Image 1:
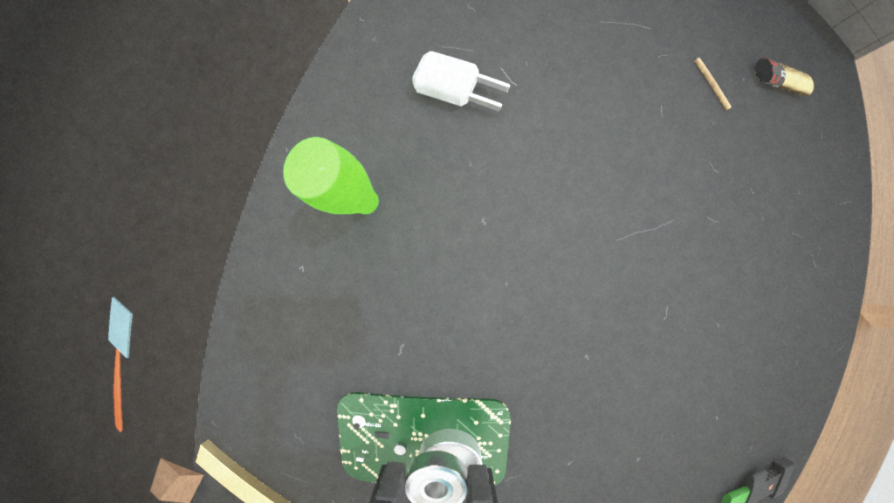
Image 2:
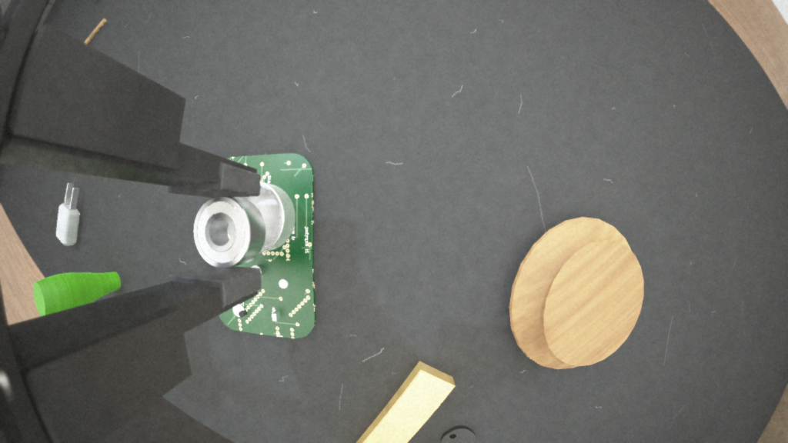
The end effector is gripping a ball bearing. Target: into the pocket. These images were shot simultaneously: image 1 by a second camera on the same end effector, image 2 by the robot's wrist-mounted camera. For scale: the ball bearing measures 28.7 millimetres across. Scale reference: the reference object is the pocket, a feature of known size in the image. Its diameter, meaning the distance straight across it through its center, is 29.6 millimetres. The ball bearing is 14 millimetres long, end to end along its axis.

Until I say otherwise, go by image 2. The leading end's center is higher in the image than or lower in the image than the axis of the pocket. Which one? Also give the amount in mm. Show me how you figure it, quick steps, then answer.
Leading end at (237, 231), pocket at (250, 217)
Gap along the axis ≈ 8.3 mm
Pushed straight in, it lands at (246, 230)
Its miss has a component of 12.3 px down in the image
Scale that way ≈ 2.19 px/mm
Offset = 12.3 / 2.19 = 5.6 mm
=> 5.6 mm lower
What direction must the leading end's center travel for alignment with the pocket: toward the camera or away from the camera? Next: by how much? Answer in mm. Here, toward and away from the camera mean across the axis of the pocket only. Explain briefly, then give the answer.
Image 2: leading end at (237, 231), pocket at (250, 217)
Image 1: leading end at (437, 473), pocket at (449, 468)
Let g be the gap along the axis, d the offset away from image 2's camera, and s the offset downward in image 2
s ≈ 5.6 mm
In image 2 it looks 6.3 mm out along the axis: 0.48 g + 0.88 d - 0.04 s = 6.3
In image 1 it looks 2.8 mm out along the axis: 0.58 g - 0.81 d + 0.07 s = 2.8
Solving: g = 8.2 mm, d = 2.9 mm
=> 2.9 mm toward
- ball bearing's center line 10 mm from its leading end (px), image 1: (436, 485)
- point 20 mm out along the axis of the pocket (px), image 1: (448, 491)
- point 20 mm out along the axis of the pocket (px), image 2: (227, 218)
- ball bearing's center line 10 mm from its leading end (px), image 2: (225, 232)
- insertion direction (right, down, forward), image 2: [0.01, -0.03, 1.00]
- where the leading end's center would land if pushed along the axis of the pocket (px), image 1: (438, 464)
